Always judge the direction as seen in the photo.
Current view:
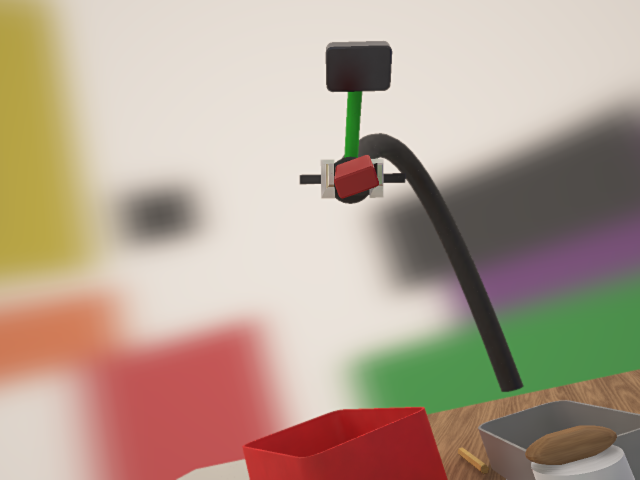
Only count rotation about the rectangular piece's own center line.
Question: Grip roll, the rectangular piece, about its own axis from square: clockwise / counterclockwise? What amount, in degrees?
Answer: counterclockwise, 19 deg
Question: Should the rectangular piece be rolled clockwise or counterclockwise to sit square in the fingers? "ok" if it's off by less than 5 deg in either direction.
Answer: clockwise
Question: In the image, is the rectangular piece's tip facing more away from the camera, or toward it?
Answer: toward
